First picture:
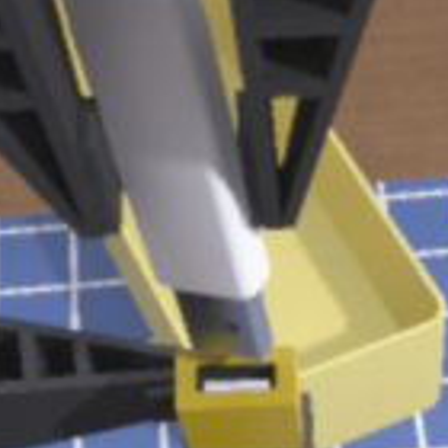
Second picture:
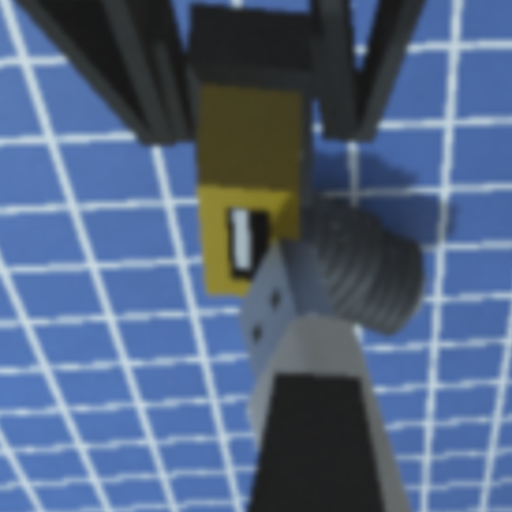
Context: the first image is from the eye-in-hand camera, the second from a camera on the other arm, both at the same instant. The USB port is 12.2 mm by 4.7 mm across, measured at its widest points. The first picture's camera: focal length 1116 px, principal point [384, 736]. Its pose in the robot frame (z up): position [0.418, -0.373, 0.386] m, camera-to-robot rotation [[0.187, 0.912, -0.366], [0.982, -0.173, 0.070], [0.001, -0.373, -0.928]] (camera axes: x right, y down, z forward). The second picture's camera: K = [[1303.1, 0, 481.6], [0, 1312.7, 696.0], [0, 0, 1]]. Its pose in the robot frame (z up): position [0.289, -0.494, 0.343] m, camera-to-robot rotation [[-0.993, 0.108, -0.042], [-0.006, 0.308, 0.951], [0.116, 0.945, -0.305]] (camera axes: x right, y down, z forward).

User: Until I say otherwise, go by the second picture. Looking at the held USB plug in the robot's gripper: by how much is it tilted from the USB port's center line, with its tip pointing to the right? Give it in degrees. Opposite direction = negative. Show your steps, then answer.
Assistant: Tip at [273, 278]
10 mm back along its center line: [294, 351]
If it were straight, that would be at [271, 358]
The difference has a component of 22.3 px to the right
At about 9.57 px/mm, that's 22.3 / 9.57 = 2.3 mm
Its rear end leans asin(2.3 / 10) = 13° that way, so its tip points to the left
=> -13
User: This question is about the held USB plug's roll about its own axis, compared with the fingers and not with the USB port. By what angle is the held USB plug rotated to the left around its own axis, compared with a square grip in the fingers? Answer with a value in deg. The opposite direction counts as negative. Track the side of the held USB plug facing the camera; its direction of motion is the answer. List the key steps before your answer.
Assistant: Across its tip, its midline runs from [254, 275] to [292, 281]
Square in the fingers, that would run from [253, 281] to [294, 275]
So it's rolled about 24° to the right
=> -24
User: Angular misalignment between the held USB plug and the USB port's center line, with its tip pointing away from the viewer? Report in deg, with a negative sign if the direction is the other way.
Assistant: 7
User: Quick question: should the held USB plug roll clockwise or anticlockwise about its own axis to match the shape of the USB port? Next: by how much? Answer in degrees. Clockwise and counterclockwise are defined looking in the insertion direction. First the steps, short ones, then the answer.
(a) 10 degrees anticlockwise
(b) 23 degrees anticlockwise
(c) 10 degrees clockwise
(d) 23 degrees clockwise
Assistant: Across its tip, its midline runs from [254, 275] to [292, 281]
Matched to the USB port, that would run from [253, 281] to [294, 275]
So it's rolled about 23° clockwise
=> b
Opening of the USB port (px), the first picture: [235, 377]
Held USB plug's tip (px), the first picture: [233, 346]
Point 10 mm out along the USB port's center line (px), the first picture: [226, 335]
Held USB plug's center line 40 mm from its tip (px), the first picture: [152, 75]
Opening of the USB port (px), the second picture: [249, 246]
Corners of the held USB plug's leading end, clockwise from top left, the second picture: [275, 234], [314, 241], [272, 319], [235, 313]
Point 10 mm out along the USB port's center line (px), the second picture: [247, 325]
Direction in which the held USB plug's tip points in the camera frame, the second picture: [-0.28, -0.88, 0.38]
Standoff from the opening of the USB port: 3.9 mm
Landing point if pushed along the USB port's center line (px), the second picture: [274, 248]
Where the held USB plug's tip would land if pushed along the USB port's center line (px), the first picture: [236, 362]
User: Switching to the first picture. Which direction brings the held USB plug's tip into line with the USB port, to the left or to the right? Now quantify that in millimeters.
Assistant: Left, 0.6 mm
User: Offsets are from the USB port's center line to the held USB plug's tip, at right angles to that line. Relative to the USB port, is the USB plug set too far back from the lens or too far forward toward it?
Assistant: Too far back from the lens, 2.6 mm.
